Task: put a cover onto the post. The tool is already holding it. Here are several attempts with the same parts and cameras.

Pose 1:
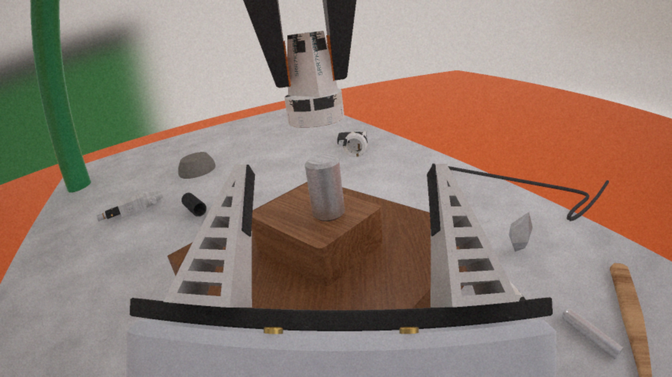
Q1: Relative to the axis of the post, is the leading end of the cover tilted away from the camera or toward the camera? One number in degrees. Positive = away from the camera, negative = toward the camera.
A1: 0
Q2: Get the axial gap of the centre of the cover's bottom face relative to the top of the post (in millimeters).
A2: 21

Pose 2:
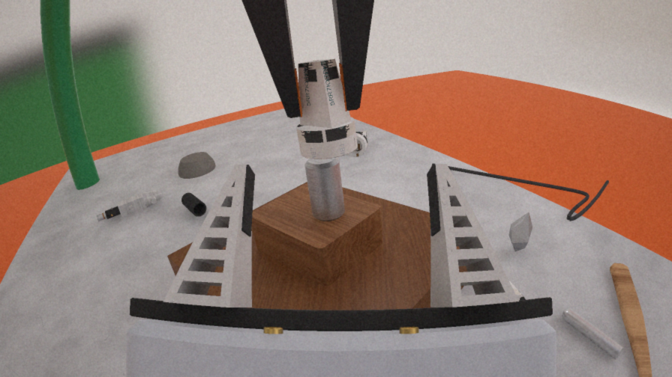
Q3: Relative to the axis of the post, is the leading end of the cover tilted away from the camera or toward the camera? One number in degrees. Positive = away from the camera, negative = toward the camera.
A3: -3
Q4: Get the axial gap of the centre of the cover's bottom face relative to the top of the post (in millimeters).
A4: 8

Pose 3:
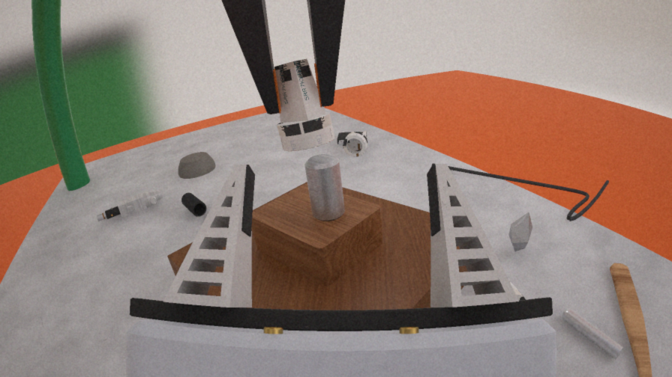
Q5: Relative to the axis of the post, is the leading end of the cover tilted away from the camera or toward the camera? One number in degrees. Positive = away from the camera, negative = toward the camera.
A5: -7
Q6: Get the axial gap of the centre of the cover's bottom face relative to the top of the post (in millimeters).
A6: 7

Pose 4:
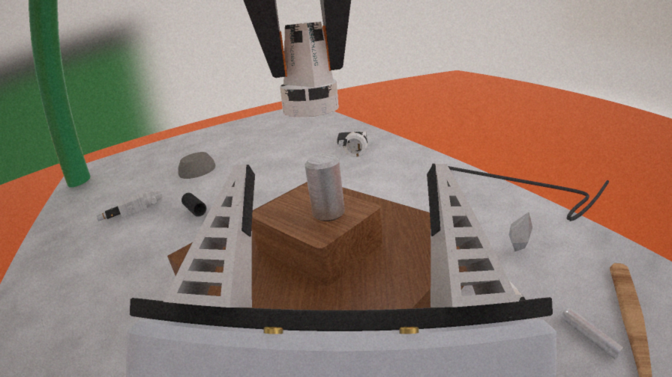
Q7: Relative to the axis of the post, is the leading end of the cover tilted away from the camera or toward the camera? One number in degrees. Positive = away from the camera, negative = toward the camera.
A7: +2
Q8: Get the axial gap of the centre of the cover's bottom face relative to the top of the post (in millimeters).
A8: 26

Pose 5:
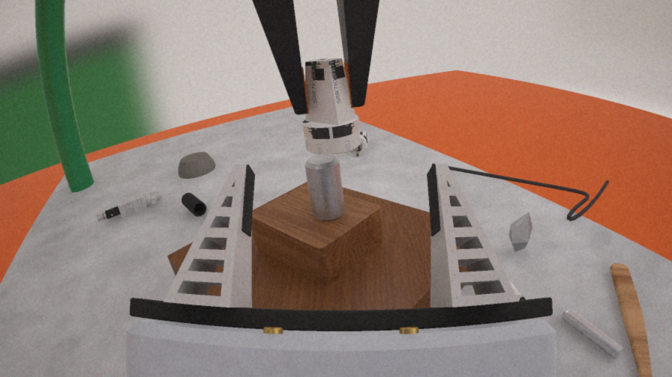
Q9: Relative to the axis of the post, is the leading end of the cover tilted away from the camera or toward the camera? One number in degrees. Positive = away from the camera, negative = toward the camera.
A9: 0
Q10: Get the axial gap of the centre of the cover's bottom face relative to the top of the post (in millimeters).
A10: 7

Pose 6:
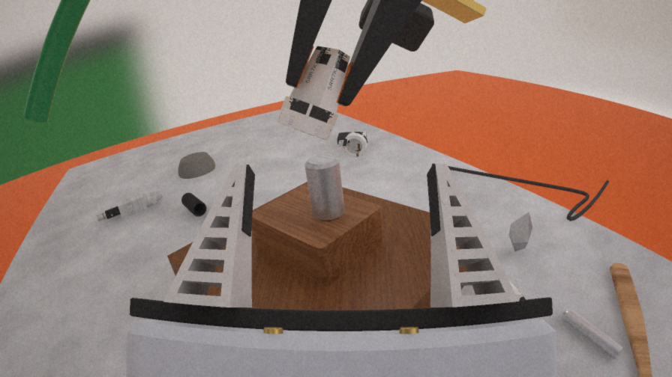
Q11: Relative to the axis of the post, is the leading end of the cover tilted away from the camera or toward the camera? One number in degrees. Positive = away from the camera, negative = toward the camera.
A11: -14
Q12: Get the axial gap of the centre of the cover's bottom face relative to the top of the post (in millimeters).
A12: 17

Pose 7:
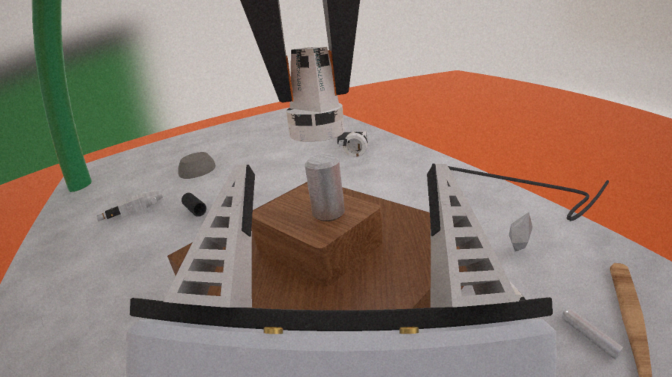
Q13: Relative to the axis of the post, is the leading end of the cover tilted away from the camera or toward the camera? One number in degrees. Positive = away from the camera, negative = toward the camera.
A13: 0
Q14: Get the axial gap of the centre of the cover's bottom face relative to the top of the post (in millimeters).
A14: 14

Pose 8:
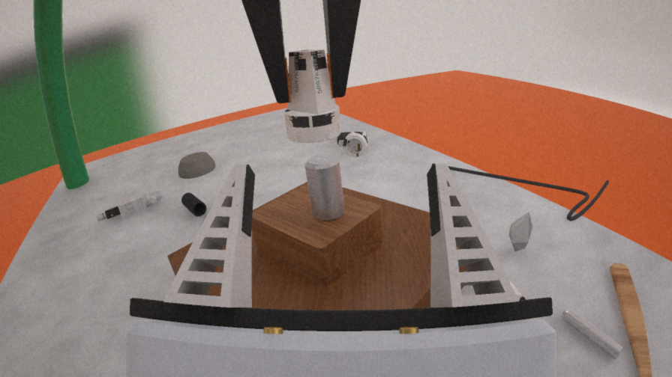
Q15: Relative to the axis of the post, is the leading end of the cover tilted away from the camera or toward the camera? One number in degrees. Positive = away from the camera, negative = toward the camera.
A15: +1
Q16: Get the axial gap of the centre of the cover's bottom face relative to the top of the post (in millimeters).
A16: 12
